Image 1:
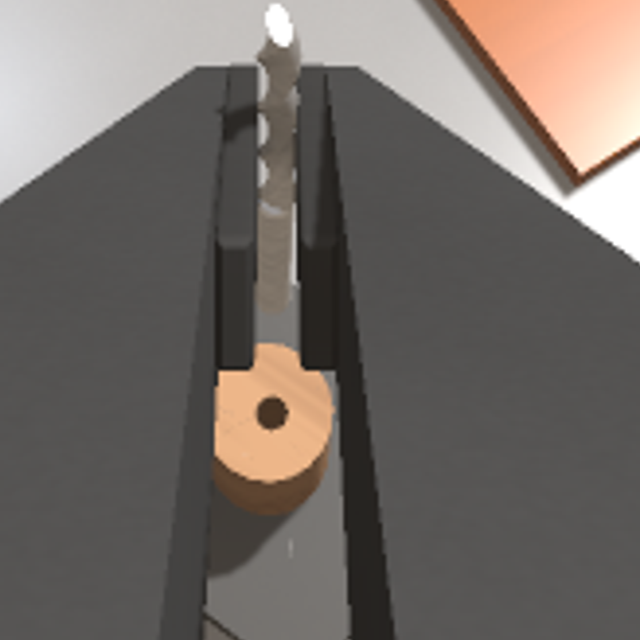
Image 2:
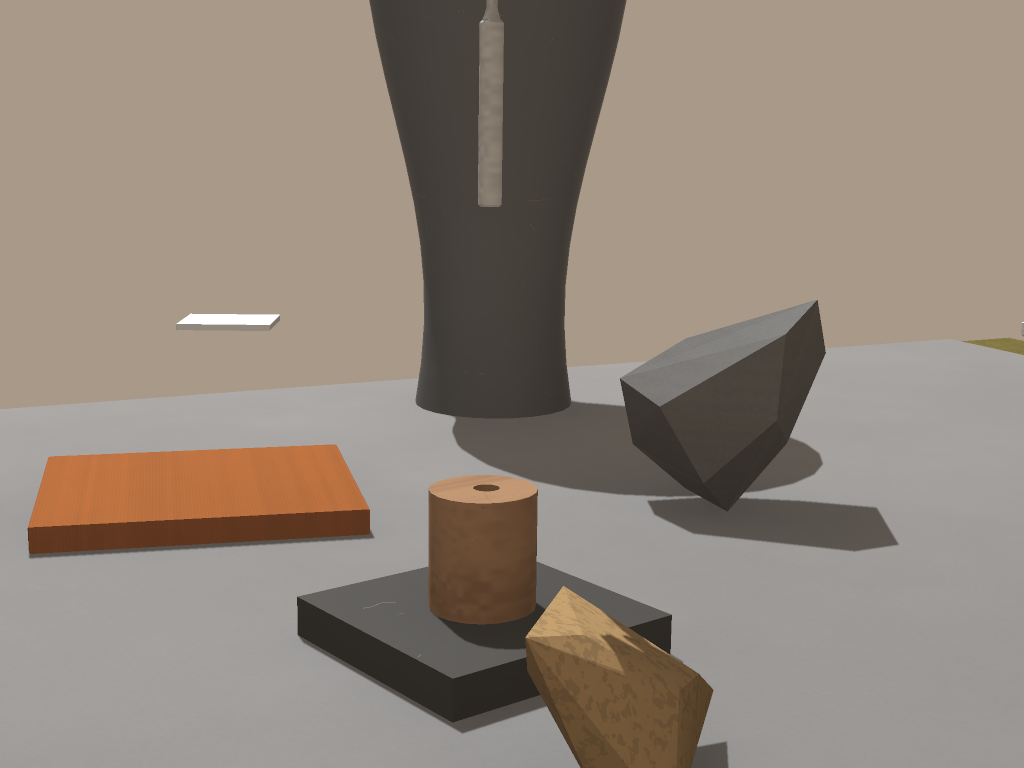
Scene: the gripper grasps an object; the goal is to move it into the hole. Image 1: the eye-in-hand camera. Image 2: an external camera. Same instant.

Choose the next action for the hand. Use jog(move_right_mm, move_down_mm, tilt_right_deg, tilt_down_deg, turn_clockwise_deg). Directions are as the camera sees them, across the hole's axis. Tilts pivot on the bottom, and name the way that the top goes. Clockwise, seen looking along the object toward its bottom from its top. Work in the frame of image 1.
jog(-0.2, 0.0, -1, 0, 0)
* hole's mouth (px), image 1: (271, 413)
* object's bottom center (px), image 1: (272, 299)
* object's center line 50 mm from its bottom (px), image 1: (278, 67)
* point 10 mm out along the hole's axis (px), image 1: (271, 388)
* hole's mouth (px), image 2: (486, 487)
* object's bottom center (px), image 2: (489, 206)
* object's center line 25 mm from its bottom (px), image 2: (491, 23)
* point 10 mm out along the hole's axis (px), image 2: (487, 420)
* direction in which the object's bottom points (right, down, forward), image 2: [-0.02, 0.98, 0.18]
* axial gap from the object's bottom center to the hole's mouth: 40.6 mm
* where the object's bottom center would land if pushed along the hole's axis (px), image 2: (486, 487)
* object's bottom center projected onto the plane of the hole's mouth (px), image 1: (273, 413)
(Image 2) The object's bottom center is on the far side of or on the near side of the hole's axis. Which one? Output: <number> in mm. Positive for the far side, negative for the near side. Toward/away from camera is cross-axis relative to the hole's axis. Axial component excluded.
0.2
